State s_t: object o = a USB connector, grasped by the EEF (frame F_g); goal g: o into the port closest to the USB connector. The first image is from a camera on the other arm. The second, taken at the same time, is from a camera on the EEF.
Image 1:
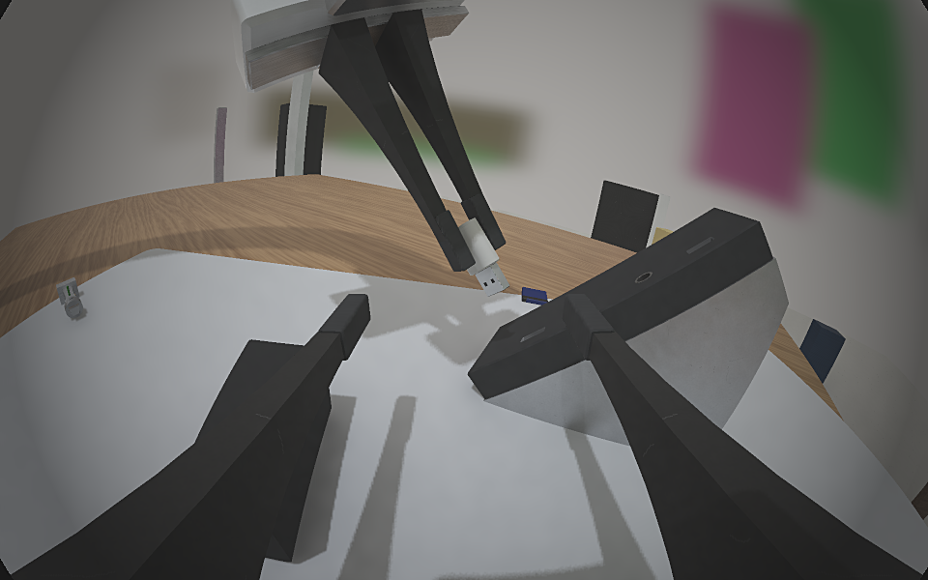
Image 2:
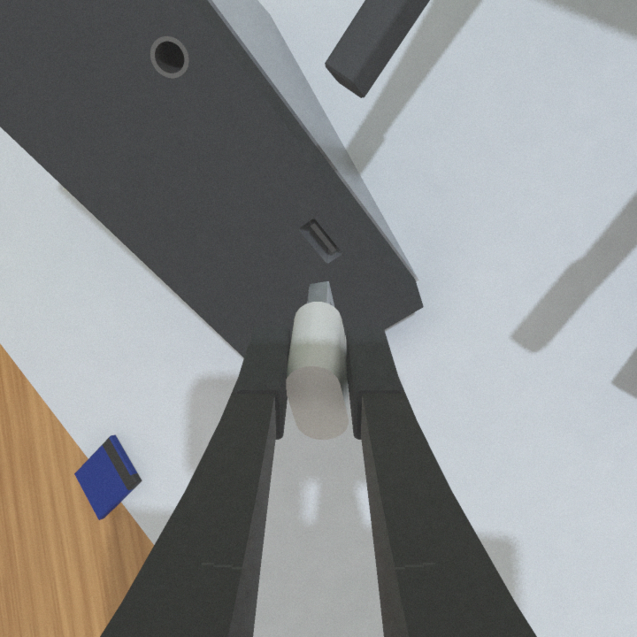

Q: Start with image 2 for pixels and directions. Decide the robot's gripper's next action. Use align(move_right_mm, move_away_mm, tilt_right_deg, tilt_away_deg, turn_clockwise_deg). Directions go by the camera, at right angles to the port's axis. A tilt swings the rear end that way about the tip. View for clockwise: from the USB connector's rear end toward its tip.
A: align(-0.5, -3.9, 3, 1, -25)
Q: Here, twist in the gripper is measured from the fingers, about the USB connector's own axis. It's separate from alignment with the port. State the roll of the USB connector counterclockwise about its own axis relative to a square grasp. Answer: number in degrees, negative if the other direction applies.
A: 11.7
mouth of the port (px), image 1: x=533, y=334
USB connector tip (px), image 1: x=498, y=291
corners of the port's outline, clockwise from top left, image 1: x=522, y=337, x=545, y=326, x=544, y=331, x=520, y=342
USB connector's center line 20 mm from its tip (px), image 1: x=475, y=252
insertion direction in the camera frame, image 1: [0.55, 0.83, 0.06]
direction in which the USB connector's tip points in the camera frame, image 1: [0.51, 0.86, 0.05]
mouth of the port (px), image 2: x=320, y=241
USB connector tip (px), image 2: x=324, y=304
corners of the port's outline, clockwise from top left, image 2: x=297, y=229, x=314, y=217, x=342, y=253, x=327, y=264
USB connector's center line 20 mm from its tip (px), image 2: x=320, y=359
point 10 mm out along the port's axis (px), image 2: x=321, y=259
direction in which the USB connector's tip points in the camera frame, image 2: [0.05, -0.55, 0.83]
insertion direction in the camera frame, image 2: [0.00, -0.56, 0.83]
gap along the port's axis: 2.4 cm
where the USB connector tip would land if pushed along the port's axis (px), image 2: x=323, y=255
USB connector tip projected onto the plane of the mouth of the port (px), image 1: x=527, y=335
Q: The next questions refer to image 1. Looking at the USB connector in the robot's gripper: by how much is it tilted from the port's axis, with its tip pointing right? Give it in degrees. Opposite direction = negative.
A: -2.8
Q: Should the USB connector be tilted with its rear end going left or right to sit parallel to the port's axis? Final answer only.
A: left
